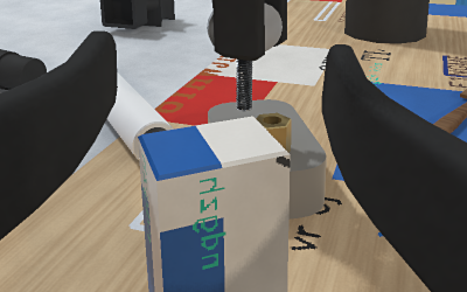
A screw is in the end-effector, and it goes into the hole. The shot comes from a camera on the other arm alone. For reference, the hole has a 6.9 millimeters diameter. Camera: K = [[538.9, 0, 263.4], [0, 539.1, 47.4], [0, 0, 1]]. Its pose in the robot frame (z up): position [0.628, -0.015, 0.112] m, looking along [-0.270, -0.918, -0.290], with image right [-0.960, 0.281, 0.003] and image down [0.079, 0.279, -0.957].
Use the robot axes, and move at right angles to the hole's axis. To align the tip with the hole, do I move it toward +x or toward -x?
-x

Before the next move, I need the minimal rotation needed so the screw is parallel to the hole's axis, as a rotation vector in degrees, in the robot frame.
[0, 1, 0]

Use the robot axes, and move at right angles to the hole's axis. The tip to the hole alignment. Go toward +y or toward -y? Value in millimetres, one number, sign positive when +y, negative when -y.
7

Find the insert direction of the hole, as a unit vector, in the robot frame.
[0.00, 0.00, -1.00]

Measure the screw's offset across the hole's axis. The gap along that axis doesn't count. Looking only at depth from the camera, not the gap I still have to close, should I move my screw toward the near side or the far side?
Toward the near side.

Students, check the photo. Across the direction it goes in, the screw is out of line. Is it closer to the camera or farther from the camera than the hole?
Farther
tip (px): (244, 108)
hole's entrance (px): (272, 120)
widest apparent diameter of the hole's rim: 19 px
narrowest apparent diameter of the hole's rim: 8 px
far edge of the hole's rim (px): (272, 116)
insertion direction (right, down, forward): [0.00, 0.96, 0.29]
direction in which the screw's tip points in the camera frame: [-0.02, 0.96, 0.29]
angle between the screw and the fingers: 2°
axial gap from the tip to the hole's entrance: 3 mm
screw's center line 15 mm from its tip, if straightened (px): (243, 69)
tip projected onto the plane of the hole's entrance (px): (244, 114)
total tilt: 1°
